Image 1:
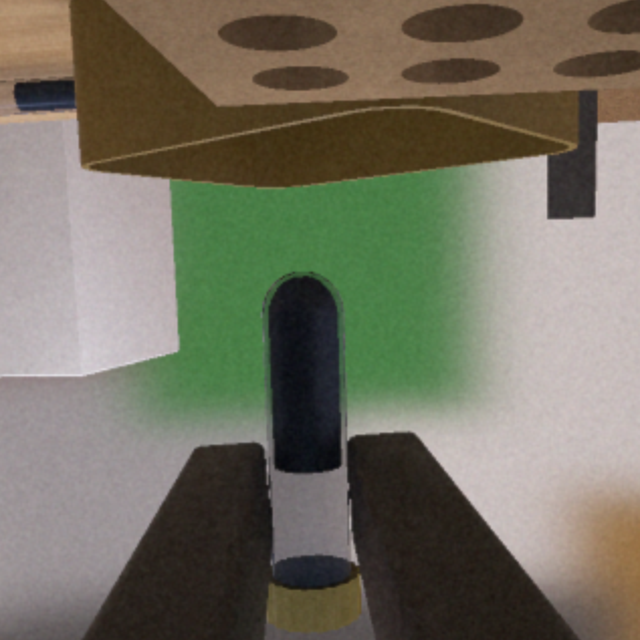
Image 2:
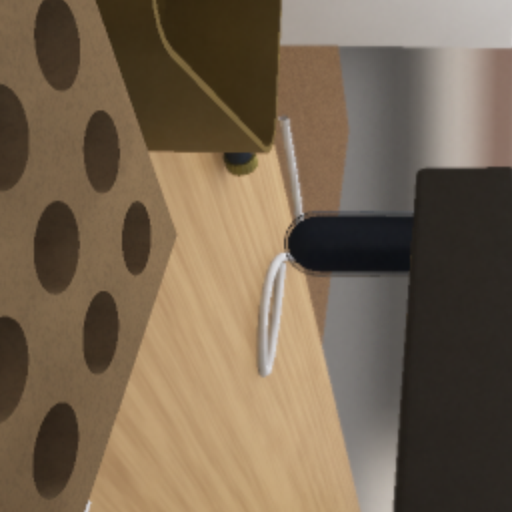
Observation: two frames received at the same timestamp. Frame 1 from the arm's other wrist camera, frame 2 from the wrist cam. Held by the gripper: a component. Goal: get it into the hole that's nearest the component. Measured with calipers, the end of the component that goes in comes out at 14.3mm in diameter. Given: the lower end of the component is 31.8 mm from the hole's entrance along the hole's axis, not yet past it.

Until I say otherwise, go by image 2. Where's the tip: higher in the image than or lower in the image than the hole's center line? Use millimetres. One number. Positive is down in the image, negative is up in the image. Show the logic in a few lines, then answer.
Tip at (285, 243), hole at (137, 238)
Gap along the axis ≈ 31.8 mm
Pushed straight in, it lands at (138, 241)
Its miss has a component of 3.3 px down in the image
Scale that way ≈ 4.63 px/mm
Offset = 3.3 / 4.63 = 0.7 mm
=> 0.7

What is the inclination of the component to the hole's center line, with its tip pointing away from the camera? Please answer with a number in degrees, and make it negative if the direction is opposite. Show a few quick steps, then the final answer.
If it were straight, the component would be seen about 78° from end-on
It's seen about 78° from end-on
Its back end leans 78 - 78 = 0°
=> 0

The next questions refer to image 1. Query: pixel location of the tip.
(301, 271)

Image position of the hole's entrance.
(300, 79)

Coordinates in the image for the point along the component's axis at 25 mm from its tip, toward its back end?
(306, 413)

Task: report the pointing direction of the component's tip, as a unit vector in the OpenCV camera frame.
[-0.03, -0.99, -0.15]

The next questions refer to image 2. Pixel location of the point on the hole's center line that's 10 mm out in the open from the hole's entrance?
(183, 238)

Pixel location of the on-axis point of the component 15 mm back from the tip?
(354, 243)

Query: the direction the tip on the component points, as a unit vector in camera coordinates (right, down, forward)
[-1.00, -0.01, -0.02]

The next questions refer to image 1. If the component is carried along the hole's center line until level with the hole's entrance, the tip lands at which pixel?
(295, 78)
